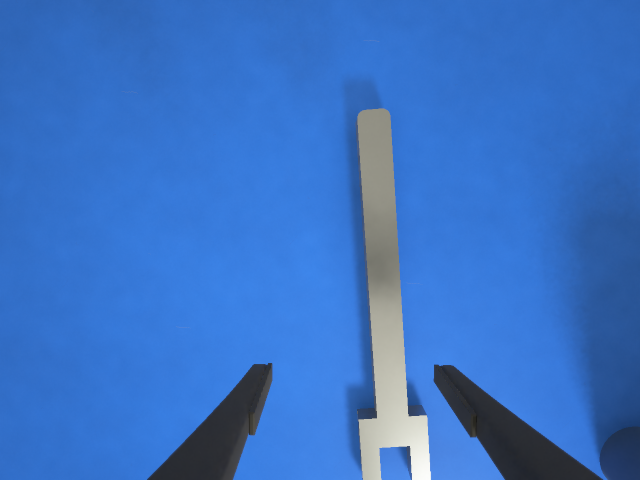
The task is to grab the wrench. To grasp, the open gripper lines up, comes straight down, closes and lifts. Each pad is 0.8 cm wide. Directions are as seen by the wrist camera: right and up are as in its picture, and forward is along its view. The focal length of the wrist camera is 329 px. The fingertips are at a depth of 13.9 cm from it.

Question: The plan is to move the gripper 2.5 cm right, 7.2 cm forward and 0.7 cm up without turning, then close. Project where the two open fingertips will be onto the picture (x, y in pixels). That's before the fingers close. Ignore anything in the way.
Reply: (326, 316) and (433, 317)

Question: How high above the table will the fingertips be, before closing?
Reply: 0.6 cm

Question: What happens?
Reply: It's held firmly, and lifts cleanly.
